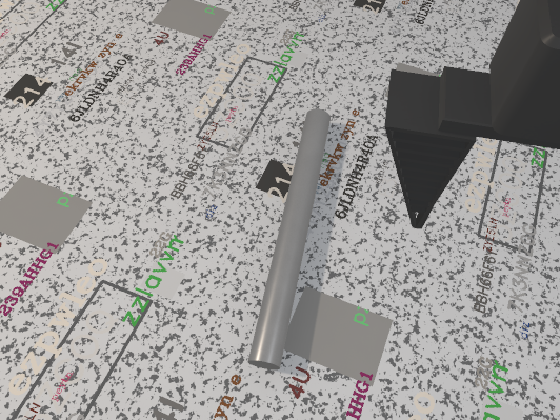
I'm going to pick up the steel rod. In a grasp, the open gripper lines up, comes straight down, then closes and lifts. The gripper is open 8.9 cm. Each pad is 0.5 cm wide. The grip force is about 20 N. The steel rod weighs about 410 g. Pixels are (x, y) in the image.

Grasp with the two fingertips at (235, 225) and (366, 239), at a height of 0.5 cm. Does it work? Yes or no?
Yes
